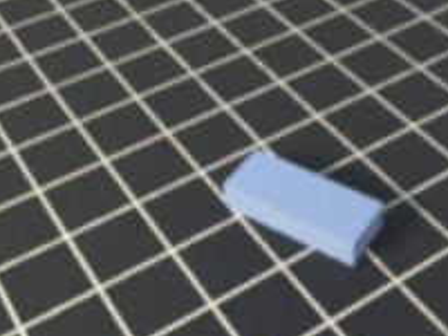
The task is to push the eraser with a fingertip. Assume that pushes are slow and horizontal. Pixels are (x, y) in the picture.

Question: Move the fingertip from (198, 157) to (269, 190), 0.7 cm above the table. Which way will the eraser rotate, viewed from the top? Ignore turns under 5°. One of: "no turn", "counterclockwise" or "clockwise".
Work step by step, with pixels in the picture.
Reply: In the picture, it goes mostly right.
The center of mass is at (302, 204).
The push's line passes through the center of mass.
Pushing right, through the center of mass, slides it with almost no turn.
Answer: no turn
